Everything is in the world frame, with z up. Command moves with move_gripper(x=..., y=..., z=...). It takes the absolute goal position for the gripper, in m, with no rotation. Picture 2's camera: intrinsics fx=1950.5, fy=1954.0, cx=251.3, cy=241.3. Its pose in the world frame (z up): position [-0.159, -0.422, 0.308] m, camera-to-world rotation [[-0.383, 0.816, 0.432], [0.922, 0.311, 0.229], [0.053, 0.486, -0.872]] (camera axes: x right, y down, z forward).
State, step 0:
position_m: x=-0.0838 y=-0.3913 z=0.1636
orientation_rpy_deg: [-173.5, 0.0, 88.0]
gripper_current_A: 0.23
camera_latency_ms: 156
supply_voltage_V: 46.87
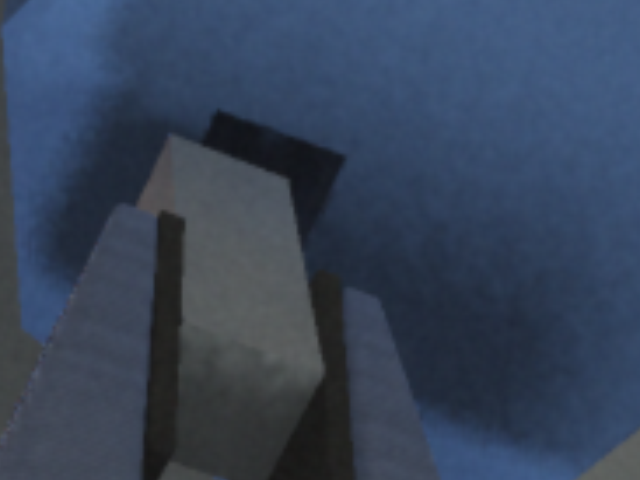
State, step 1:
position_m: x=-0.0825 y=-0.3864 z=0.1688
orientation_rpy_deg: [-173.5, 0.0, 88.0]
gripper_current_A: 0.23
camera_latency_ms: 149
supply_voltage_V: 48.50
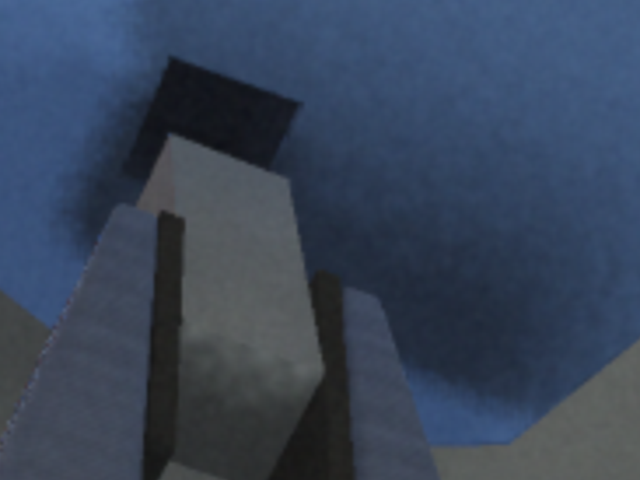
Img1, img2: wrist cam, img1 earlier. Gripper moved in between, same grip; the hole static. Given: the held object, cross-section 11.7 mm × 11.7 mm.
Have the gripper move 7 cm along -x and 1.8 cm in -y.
move_gripper(x=-0.1525, y=-0.4044, z=0.1688)
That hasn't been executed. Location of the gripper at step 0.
x=-0.0838 y=-0.3913 z=0.1636
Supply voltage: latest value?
48.50 V
